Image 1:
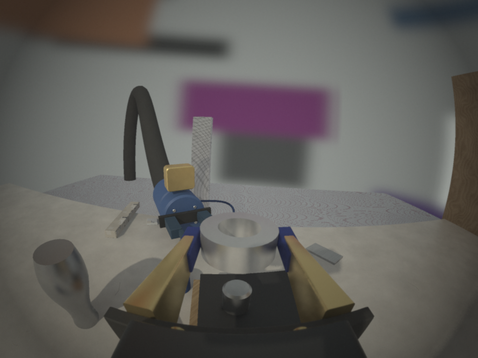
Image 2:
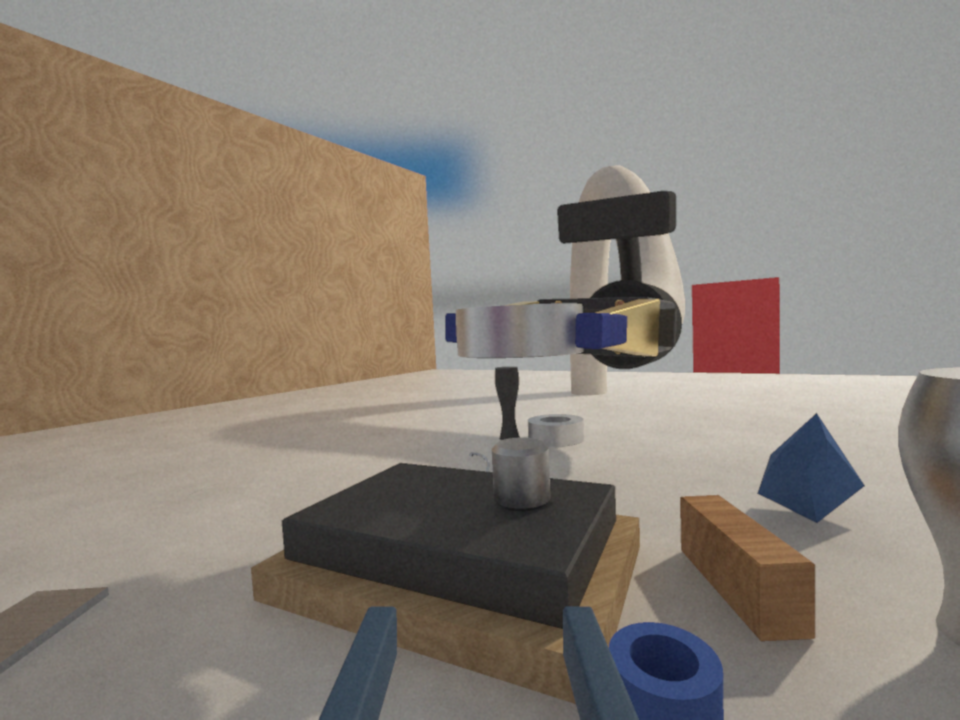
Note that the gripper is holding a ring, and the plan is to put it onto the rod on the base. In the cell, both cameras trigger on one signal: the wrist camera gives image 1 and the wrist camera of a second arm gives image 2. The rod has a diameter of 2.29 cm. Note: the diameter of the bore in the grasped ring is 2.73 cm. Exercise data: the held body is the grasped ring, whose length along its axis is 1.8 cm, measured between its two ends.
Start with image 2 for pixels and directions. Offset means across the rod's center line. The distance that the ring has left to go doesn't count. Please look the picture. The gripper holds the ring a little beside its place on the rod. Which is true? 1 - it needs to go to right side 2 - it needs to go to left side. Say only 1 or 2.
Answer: 2
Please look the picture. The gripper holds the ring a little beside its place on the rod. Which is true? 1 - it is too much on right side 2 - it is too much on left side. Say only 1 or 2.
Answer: 1
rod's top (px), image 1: (237, 287)
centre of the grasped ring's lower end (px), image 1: (238, 250)
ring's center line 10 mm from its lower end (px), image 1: (239, 237)
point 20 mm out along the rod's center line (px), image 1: (238, 268)
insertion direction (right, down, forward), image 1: [-0.06, 0.98, 0.20]
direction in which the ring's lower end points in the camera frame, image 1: [-0.05, 0.98, 0.20]
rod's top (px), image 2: (519, 443)
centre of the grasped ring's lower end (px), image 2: (519, 353)
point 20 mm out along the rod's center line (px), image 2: (517, 394)
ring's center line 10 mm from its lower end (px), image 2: (518, 328)
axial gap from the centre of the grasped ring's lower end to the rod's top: 36.1 mm
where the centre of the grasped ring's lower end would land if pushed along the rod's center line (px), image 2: (523, 443)
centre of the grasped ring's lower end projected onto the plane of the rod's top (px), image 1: (235, 288)
